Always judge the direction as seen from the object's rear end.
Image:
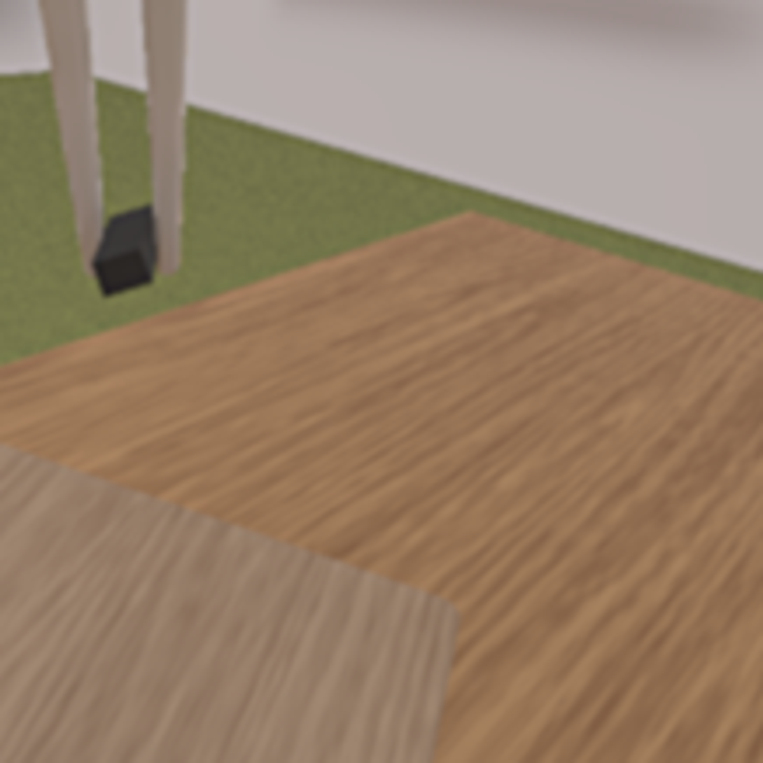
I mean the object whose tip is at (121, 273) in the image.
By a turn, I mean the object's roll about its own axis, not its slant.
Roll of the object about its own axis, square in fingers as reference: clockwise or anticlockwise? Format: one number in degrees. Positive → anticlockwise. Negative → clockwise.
-15.5
